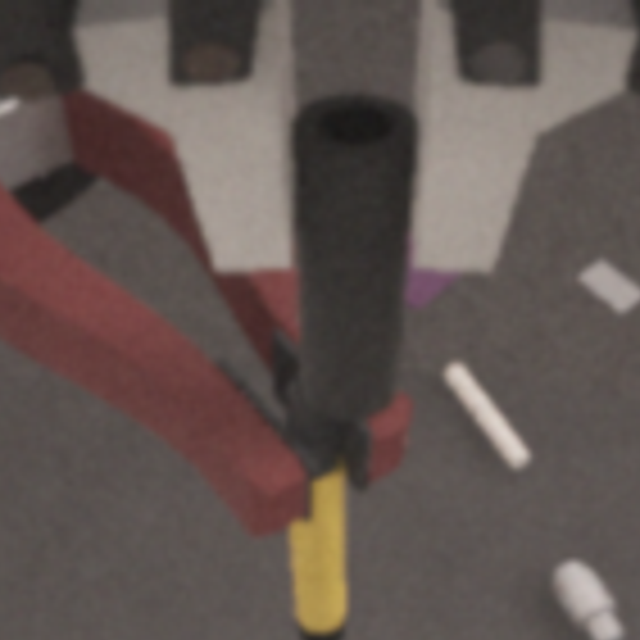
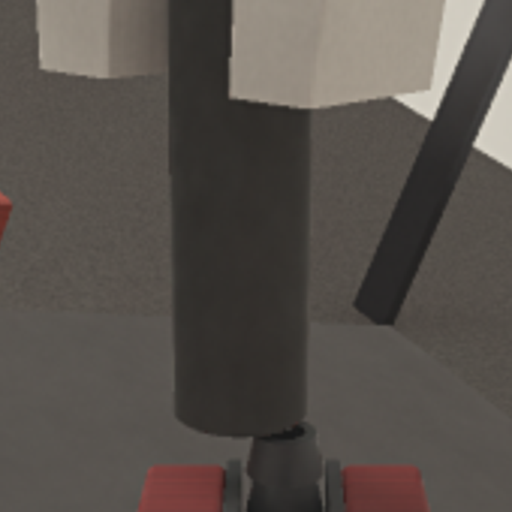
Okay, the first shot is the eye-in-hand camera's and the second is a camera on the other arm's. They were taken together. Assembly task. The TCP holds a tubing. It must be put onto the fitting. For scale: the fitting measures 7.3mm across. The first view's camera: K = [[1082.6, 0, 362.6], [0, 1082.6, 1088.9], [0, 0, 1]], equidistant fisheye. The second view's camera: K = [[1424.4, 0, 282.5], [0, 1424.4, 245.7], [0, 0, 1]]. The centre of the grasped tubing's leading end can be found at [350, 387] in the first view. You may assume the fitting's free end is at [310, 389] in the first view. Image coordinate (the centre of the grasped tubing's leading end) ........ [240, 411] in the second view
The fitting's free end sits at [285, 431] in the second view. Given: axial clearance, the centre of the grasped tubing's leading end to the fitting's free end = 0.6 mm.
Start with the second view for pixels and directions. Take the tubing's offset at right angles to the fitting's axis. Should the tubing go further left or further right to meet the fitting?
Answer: right

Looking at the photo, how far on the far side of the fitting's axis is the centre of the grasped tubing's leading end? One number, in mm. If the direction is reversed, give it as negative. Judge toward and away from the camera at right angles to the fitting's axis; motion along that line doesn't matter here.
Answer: +3.1

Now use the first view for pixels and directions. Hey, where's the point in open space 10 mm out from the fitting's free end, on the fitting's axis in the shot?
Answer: [307, 338]

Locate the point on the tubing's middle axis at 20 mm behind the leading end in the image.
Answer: [352, 281]

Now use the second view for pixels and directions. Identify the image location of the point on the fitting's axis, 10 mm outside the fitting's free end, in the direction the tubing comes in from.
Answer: [286, 328]

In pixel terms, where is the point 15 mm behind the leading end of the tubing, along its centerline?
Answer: [240, 257]

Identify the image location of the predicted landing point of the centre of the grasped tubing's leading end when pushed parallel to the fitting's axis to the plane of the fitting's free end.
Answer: [240, 417]

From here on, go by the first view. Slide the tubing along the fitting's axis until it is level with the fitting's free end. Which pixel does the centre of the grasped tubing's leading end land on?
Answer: [350, 389]

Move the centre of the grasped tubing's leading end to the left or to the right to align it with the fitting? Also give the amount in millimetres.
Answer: 5.2 mm left
